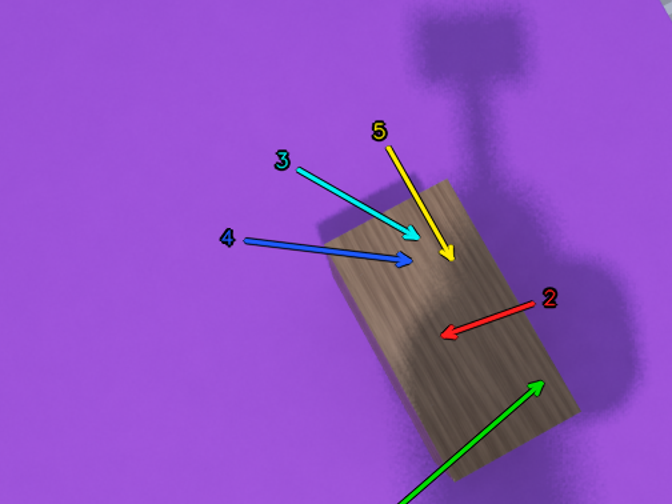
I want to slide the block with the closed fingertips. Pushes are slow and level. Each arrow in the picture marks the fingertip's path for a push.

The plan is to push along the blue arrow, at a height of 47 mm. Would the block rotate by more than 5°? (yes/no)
yes
